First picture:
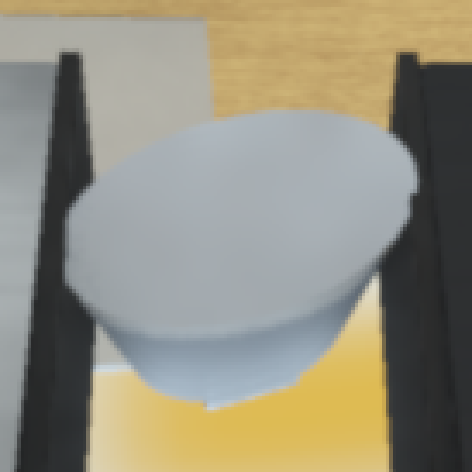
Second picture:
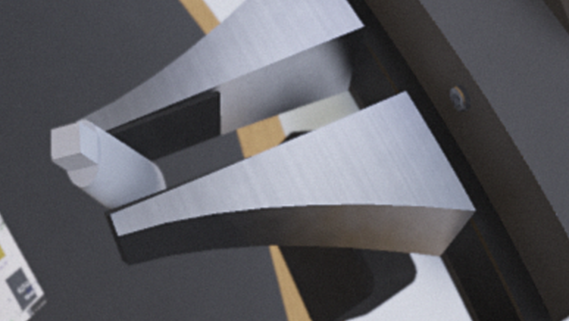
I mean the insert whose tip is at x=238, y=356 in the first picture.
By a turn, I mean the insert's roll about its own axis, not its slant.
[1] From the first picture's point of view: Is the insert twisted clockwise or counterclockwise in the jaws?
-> Counterclockwise

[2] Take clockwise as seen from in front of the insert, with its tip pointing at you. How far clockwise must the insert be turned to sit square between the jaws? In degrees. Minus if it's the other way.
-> -17

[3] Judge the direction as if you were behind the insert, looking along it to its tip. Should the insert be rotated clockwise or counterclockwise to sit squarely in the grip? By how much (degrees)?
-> 17 degrees clockwise

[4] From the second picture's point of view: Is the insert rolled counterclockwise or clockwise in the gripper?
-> Clockwise
